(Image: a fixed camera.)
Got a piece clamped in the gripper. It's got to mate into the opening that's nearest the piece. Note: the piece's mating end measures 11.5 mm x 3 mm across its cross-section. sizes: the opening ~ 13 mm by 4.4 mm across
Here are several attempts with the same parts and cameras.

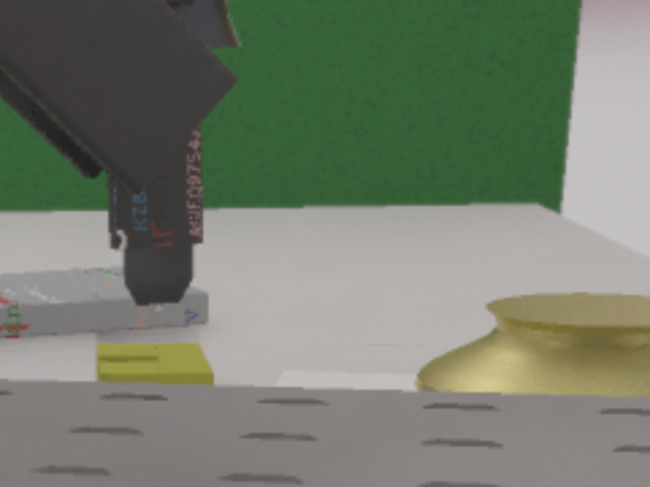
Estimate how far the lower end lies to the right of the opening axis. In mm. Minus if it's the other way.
8.3
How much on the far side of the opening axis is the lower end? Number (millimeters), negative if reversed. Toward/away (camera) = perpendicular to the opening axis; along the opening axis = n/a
-1.2
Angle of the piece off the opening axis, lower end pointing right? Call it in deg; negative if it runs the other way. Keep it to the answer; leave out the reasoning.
2.1
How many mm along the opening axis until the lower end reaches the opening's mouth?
21.3 mm

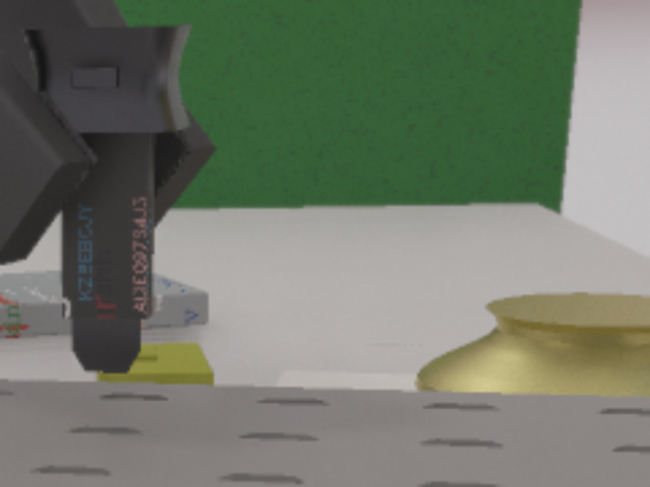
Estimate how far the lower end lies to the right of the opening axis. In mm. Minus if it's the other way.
0.2
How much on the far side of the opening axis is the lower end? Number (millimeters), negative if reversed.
-0.7
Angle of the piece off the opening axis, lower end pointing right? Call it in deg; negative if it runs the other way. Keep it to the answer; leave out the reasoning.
0.0
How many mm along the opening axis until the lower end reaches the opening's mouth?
10.1 mm

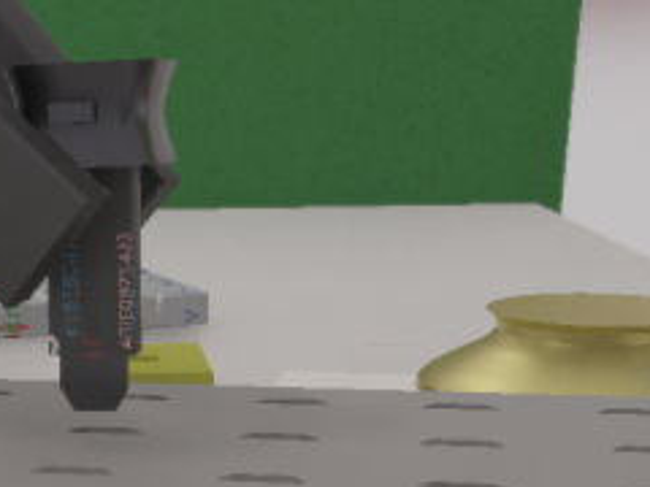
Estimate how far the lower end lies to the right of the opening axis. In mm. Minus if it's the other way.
-1.6
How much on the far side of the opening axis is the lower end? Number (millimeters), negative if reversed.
-6.8
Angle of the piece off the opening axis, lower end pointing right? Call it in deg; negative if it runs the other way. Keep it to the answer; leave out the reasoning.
1.1
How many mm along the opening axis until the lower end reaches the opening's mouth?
5.0 mm

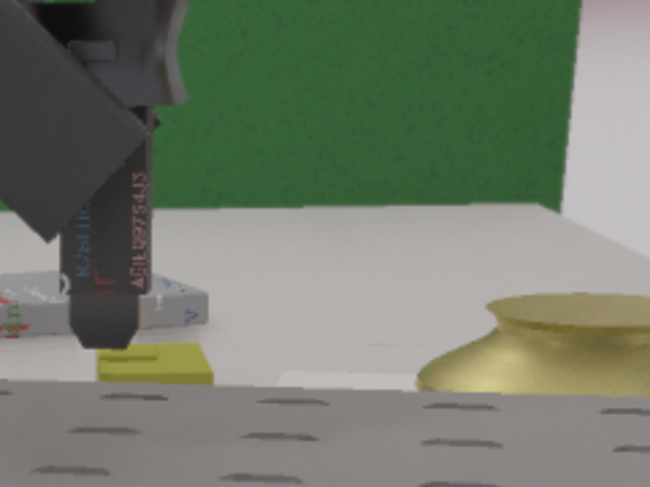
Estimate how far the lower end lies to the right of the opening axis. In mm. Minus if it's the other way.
-0.1
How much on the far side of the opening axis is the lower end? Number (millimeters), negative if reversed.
0.0
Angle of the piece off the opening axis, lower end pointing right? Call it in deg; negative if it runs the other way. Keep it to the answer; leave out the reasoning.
0.0
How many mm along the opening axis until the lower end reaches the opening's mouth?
13.8 mm

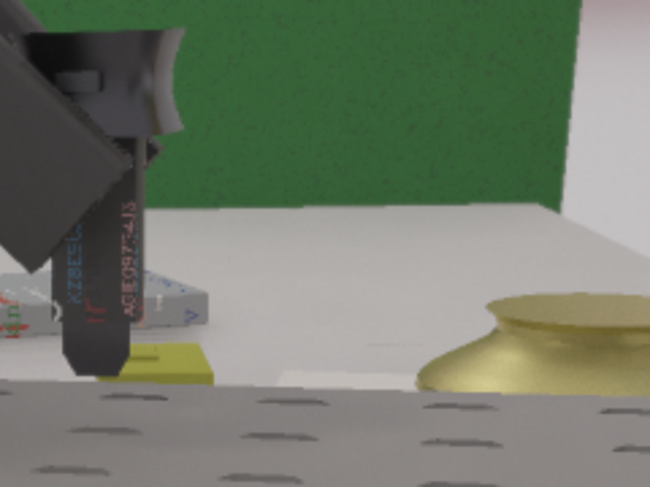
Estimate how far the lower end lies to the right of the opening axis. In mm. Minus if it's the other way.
-1.4
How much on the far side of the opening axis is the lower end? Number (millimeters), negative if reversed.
-1.3
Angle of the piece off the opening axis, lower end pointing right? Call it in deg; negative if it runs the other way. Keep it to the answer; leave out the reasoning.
0.0
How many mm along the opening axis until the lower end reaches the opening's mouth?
9.5 mm

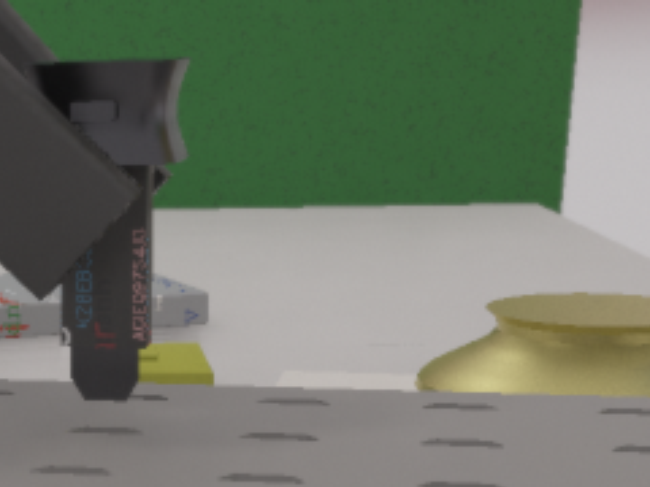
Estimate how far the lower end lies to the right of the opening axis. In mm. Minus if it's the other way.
0.0
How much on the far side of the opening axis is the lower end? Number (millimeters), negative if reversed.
0.0
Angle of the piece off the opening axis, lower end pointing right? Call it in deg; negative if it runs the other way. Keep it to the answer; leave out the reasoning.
0.0
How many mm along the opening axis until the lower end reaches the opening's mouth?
5.2 mm

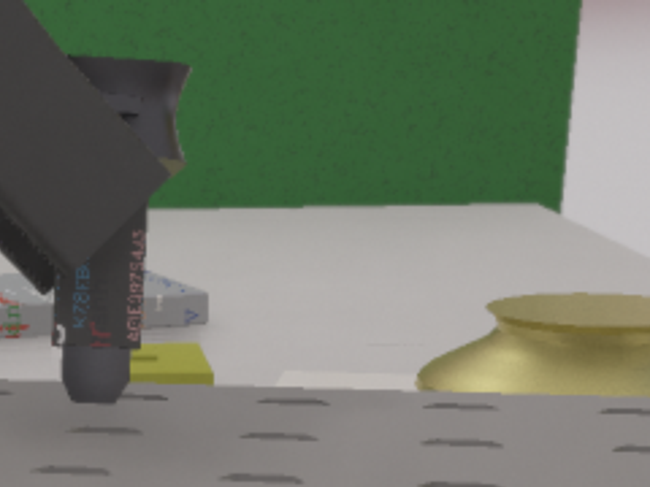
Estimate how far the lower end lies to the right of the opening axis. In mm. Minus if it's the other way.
-2.3
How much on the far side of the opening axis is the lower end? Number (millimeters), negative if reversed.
-0.4
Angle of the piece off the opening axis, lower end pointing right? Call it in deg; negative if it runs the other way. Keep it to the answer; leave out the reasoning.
-3.0
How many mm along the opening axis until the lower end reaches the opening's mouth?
4.7 mm

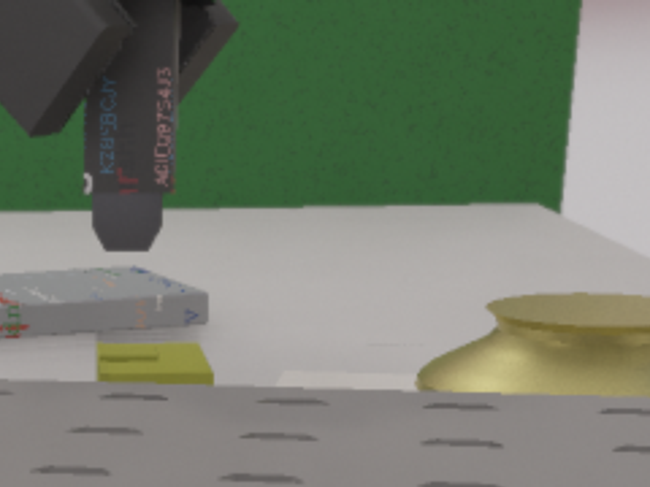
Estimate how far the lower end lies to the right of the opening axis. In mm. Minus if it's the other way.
3.4
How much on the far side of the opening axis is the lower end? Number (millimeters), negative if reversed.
4.4
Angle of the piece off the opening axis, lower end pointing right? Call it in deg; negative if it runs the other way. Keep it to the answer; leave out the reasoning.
-1.0
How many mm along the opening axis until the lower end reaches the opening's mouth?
28.9 mm
